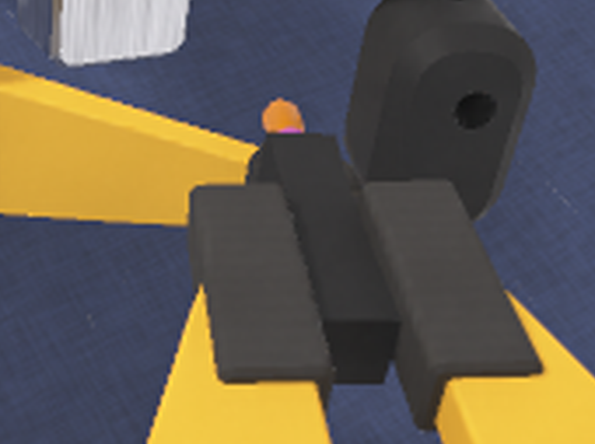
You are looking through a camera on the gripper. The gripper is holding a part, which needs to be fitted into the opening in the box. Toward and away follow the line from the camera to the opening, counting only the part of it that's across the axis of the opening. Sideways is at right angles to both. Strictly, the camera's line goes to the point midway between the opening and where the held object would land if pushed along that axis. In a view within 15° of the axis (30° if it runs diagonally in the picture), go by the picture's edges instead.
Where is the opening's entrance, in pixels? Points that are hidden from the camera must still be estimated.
(474,111)

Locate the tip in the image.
(278,110)

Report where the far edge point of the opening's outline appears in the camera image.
(481,127)

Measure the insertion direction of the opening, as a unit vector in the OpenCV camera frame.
[0.00, -0.50, 0.87]

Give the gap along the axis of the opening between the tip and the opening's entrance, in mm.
1.0 mm

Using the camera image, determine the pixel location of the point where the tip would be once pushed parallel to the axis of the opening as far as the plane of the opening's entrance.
(277,105)

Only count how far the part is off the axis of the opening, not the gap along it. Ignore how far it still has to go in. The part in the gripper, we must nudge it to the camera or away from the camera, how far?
Away from the camera, 11.4 mm.

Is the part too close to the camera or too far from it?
Too close

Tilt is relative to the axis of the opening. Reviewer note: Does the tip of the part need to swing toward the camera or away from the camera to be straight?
The tip needs to swing 6° away from the camera.

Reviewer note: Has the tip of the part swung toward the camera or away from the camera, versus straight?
The tip has swung 6° toward the camera.

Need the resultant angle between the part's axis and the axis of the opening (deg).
6°
